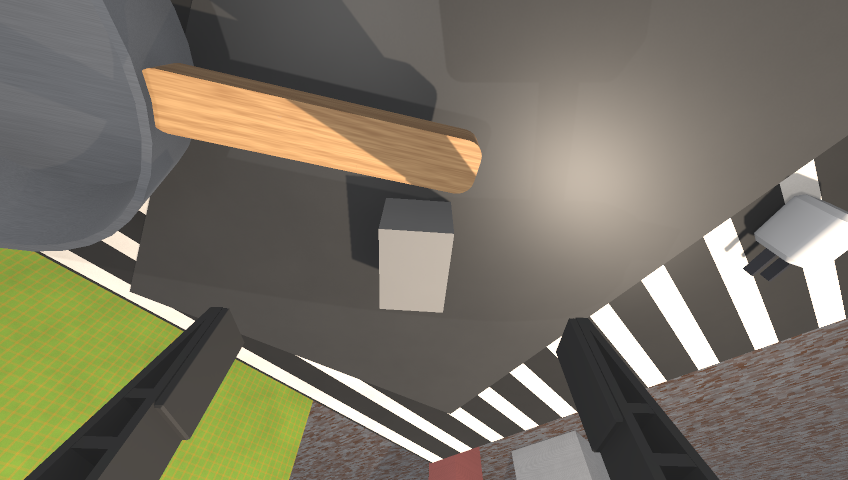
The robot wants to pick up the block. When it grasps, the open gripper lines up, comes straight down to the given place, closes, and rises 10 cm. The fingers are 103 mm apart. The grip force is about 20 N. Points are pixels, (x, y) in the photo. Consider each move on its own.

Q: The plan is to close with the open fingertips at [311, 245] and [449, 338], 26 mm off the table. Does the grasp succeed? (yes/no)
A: no

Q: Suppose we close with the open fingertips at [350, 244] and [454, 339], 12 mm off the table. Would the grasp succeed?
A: No

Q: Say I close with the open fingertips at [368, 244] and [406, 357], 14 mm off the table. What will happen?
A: A finger catches its edge, and pushes it aside.
